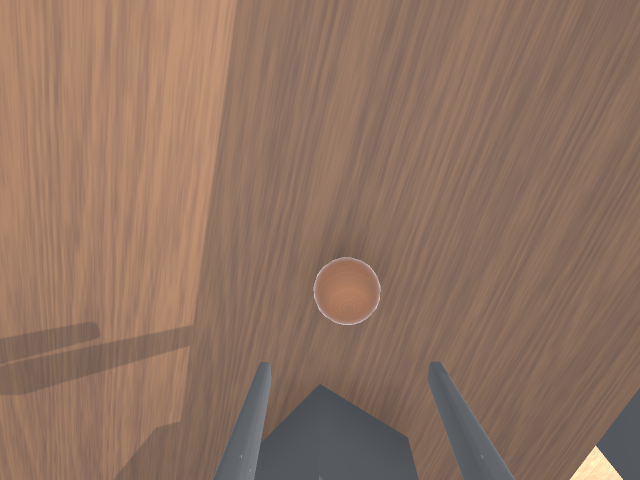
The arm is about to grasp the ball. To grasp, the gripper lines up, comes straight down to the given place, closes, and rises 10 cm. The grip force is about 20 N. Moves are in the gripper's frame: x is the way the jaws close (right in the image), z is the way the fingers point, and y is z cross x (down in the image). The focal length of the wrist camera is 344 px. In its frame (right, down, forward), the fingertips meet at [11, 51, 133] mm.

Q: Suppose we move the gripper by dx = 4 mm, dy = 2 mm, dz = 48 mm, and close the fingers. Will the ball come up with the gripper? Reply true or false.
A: true

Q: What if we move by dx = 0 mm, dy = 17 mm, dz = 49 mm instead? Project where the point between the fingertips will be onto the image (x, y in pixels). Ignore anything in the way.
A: [342, 331]

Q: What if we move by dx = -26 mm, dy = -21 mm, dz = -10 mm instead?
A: [277, 342]

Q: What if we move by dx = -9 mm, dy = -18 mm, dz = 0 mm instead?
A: [325, 332]

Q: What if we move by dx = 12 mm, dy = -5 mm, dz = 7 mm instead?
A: [379, 348]

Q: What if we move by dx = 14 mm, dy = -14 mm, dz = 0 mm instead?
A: [389, 340]

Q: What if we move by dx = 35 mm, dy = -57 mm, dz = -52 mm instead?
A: [565, 331]

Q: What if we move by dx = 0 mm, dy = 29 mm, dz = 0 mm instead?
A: [347, 425]

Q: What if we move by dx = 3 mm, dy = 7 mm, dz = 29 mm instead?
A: [350, 337]
